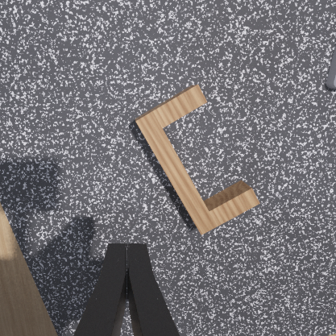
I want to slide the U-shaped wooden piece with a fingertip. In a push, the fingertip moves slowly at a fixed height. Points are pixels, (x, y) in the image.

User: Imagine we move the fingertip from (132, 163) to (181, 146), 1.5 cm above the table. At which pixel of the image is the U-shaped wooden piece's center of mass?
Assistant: (187, 165)

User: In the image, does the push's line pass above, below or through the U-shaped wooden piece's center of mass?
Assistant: Above it

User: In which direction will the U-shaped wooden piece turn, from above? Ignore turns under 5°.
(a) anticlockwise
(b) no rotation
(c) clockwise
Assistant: c
